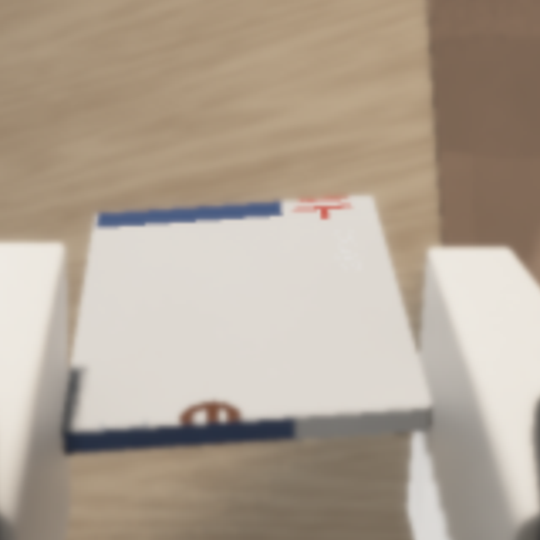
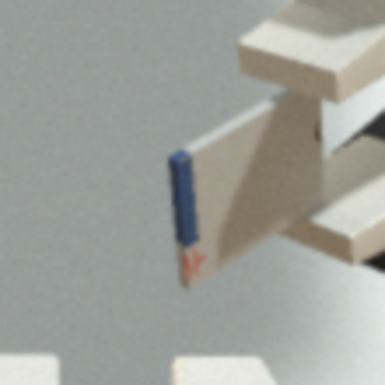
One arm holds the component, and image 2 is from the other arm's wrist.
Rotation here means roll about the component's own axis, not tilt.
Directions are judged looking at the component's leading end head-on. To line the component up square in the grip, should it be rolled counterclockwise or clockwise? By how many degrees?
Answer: counterclockwise, 4.9 degrees
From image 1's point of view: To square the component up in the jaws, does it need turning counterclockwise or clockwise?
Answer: clockwise
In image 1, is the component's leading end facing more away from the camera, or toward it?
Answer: away
